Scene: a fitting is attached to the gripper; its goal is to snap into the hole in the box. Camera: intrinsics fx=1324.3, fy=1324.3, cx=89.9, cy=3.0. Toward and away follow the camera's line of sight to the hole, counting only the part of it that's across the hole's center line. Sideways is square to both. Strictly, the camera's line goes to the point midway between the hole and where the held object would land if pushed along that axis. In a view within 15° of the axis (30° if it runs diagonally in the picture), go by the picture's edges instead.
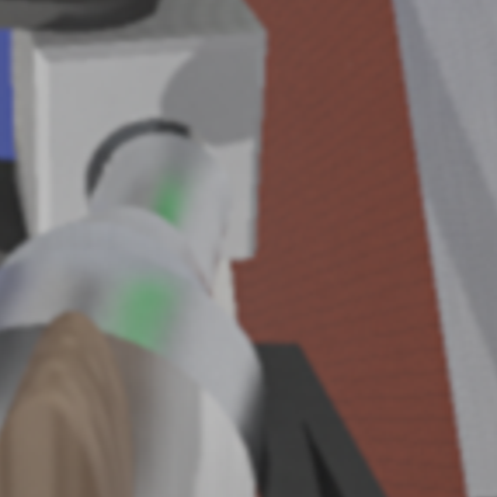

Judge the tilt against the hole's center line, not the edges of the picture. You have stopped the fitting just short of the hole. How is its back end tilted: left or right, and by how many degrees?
Left, 21°
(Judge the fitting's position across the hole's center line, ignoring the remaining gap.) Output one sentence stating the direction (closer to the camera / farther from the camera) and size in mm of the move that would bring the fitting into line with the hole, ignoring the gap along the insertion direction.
Move it 4.1 mm farther from the camera.
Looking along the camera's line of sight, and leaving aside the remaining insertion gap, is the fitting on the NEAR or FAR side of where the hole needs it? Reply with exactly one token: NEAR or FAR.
NEAR
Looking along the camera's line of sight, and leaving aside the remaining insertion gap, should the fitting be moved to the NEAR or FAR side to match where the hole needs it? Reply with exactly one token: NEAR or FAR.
FAR
